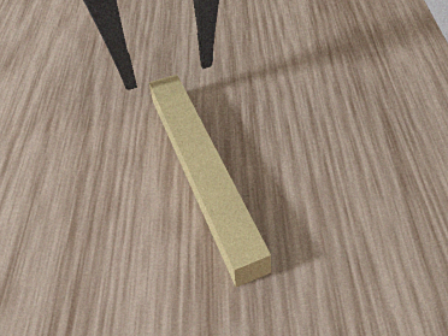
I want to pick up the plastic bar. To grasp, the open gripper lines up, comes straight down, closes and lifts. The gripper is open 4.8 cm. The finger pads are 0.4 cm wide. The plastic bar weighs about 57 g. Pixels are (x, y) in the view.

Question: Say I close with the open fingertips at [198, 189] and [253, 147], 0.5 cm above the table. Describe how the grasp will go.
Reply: A finger hits the plastic bar on the way in.
